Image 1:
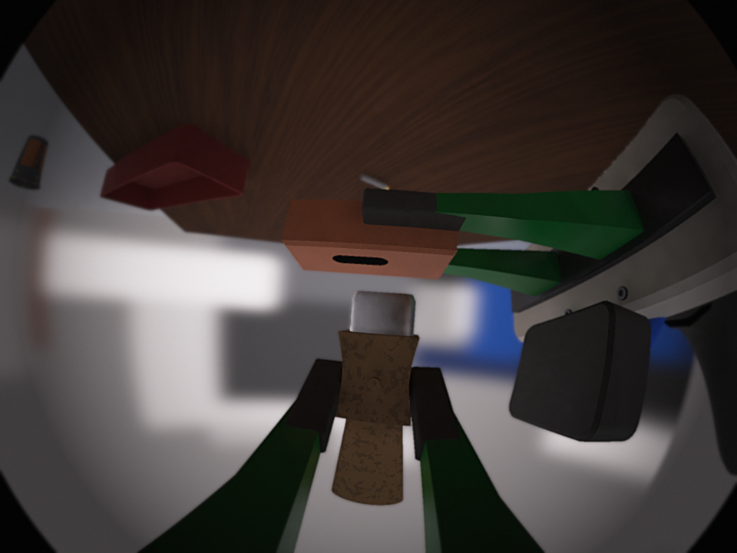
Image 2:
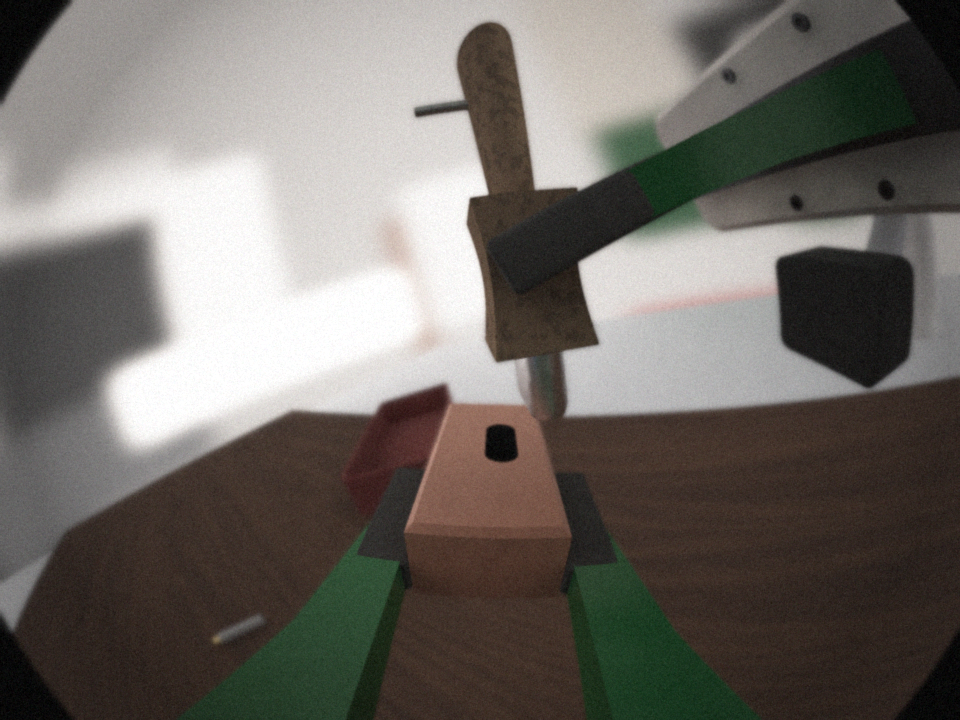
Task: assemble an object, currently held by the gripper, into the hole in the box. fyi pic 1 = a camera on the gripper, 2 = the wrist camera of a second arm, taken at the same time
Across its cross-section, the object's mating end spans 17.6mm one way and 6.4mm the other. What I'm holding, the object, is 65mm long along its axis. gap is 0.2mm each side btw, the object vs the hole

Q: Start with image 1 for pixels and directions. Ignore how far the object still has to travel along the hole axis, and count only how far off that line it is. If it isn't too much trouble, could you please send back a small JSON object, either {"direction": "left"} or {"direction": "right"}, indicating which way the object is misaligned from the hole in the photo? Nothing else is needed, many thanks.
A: {"direction": "right"}
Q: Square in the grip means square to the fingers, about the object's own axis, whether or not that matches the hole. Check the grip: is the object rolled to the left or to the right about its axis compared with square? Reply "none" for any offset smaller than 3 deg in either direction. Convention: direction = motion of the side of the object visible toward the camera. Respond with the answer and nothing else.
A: left
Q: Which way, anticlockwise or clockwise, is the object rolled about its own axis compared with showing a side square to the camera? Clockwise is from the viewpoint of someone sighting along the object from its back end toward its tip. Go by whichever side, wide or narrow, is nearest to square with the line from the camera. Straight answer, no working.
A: anticlockwise
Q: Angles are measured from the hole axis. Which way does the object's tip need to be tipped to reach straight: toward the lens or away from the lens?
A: Away from the lens, by 10°.
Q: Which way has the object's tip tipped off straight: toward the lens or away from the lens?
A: Toward the lens, by 10°.
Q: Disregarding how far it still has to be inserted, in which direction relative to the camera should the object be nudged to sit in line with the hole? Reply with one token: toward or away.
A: away
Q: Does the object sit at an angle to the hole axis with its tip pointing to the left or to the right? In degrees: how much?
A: 0 deg
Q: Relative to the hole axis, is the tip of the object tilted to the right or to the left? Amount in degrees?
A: 0 deg
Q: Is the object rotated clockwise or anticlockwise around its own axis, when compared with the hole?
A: anticlockwise
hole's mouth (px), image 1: (360, 260)
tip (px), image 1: (384, 293)
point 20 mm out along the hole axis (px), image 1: (353, 323)
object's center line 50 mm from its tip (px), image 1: (370, 458)
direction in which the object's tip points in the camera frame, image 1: [0.08, -0.98, 0.16]
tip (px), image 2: (541, 403)
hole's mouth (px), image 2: (501, 441)
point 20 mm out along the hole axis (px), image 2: (504, 348)
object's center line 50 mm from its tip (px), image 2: (497, 124)
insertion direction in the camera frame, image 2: [-0.02, 0.97, 0.23]
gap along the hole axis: 12.0 mm
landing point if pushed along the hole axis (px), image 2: (536, 461)
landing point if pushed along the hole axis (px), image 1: (387, 253)
